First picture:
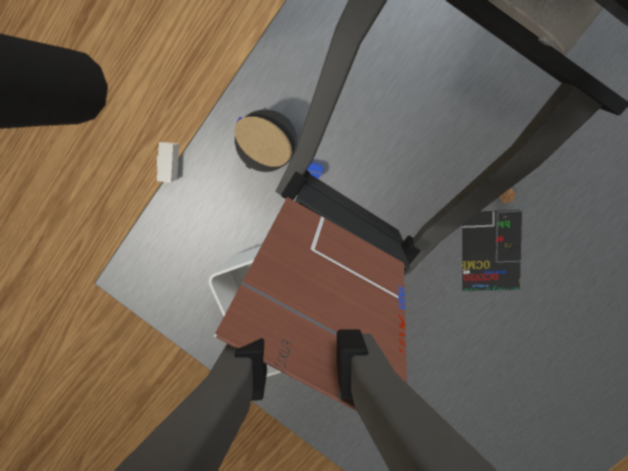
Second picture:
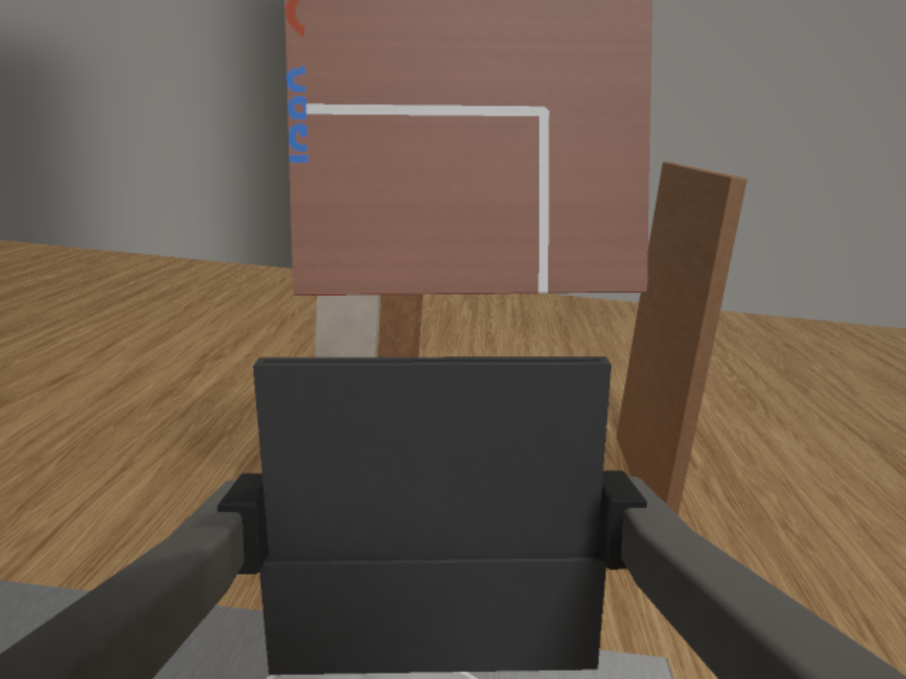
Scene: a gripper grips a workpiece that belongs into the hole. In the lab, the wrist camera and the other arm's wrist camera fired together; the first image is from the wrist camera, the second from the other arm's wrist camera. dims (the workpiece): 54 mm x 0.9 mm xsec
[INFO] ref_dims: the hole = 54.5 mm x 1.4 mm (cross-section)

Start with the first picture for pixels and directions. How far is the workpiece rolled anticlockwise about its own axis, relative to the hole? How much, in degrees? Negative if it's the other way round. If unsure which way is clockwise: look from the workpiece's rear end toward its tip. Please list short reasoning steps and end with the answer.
Across its tip, its midline runs from [289, 199] to [400, 261]
Matched to the hole, that would run from [291, 197] to [398, 264]
So it's rolled about 3° anticlockwise
So: 3
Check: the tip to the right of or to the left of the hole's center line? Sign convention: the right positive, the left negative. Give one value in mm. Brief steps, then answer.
Tip at [345, 231], hole at [352, 237]
Gap along the axis ≈ 12.0 mm
Pushed straight in, it lands at [345, 223]
Its miss has a component of 6.1 px to the left
Scale that way ≈ 2.36 px/mm
Offset = 6.1 / 2.36 = 2.6 mm
So: -2.6
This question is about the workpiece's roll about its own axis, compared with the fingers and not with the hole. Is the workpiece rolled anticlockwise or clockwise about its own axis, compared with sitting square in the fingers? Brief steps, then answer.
Across its tip, its midline runs from [289, 199] to [400, 261]
Square in the fingers, that would run from [282, 226] to [411, 235]
So it's rolled about 28° clockwise
So: clockwise
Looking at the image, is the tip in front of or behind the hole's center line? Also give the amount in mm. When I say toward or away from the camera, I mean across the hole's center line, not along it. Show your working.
The first picture: tip at [345, 231], hole at [352, 237]
The second picture: tip at [473, 294], hole at [433, 360]
Let g be the gap along the axis, d the offset away from the first picture's camera, and s the offset to the right in the first picture
s ≈ -2.6 mm
In the first picture it looks -2.8 mm out along the axis: 0.29 g + 0.96 d + 0.02 s = -2.8
In the second picture it looks 10.2 mm out along the axis: 0.94 g + 0.26 d - 0.2 s = 10.2
Solving: g = 12.1 mm, d = -6.5 mm
So: in front, 6.5 mm
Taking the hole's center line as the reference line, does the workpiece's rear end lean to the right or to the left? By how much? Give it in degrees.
left, 7°
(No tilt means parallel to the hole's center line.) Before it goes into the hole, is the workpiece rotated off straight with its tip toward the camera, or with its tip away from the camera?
It's rotated with its tip toward the camera.
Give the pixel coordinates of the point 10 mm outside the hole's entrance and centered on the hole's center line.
[353, 244]
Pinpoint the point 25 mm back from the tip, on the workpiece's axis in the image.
[339, 262]
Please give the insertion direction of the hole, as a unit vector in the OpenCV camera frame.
[0.05, -0.28, 0.96]
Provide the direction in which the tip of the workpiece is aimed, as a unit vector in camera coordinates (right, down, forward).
[0.15, -0.45, 0.88]
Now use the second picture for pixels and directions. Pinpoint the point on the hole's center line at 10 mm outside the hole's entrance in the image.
[433, 301]
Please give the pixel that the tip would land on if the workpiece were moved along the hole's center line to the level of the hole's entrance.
[472, 368]
